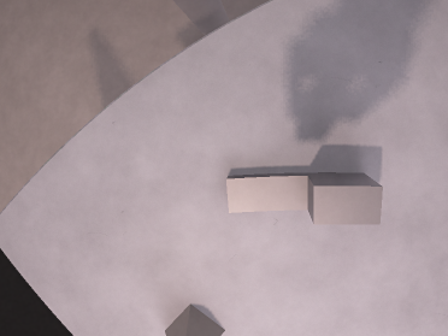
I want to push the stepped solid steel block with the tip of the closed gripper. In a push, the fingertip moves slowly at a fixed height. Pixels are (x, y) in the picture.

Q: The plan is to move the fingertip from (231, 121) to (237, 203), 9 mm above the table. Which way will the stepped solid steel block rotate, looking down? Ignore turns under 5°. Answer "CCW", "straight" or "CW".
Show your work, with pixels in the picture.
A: In the picture, it goes mostly down.
The center of mass is at (321, 194).
The push's line passes left of the center of mass.
Pushing down, left of the center of mass, turns it counterclockwise.
Answer: CCW
